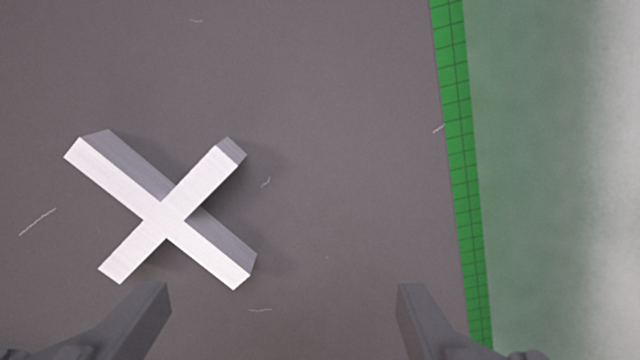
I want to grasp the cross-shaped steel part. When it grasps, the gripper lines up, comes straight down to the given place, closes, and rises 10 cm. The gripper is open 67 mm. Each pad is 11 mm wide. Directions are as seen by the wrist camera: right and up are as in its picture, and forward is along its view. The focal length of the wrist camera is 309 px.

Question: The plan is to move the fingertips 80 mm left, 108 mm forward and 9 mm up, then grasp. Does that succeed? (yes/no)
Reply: yes

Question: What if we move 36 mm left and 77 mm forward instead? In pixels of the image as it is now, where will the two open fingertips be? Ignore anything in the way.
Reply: (171, 243) and (294, 244)

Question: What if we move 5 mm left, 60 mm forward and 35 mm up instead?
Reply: (218, 179) and (355, 180)
